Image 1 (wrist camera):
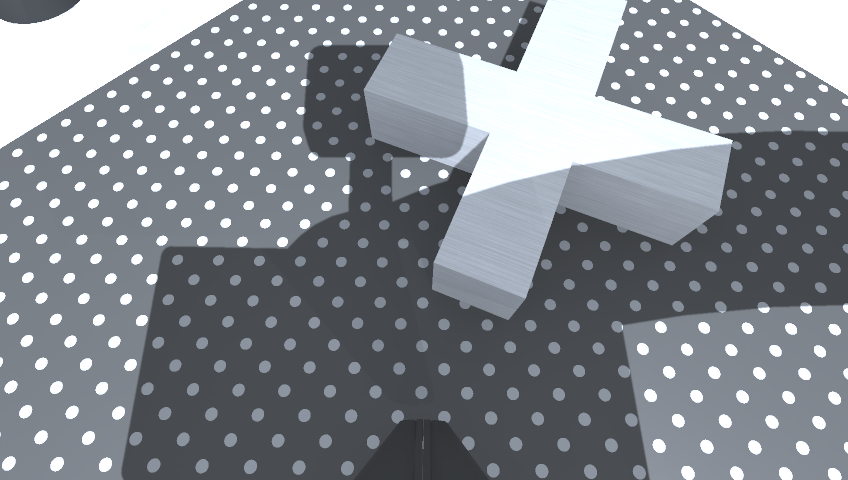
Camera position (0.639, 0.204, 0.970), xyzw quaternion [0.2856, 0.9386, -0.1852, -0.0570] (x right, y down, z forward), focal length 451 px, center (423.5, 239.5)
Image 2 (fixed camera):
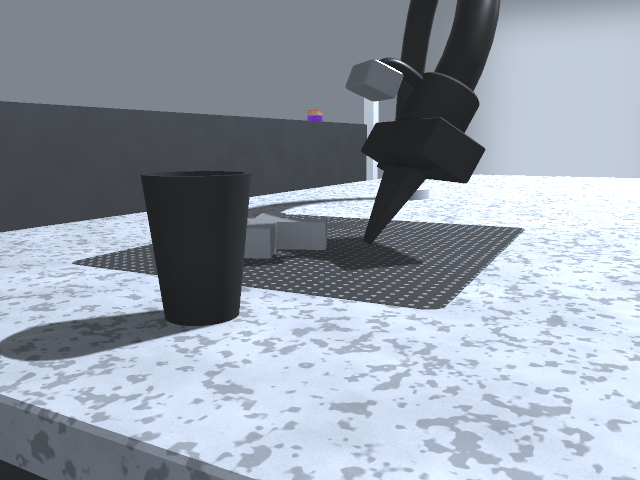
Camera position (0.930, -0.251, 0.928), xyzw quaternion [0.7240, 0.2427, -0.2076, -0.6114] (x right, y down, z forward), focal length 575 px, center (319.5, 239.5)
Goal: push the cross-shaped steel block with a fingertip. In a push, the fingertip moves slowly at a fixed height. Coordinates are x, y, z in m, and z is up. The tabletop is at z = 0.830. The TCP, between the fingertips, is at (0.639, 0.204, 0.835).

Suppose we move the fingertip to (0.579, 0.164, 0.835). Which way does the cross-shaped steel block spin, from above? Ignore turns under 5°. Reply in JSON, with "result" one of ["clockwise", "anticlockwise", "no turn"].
{"result": "no turn"}

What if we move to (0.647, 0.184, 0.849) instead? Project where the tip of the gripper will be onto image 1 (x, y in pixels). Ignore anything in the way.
(353, 373)

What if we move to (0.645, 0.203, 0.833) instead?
(401, 434)

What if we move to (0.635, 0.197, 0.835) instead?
(422, 395)

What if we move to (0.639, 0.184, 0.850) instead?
(380, 356)

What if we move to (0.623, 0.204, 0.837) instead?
(469, 392)

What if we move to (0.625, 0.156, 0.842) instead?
(372, 256)
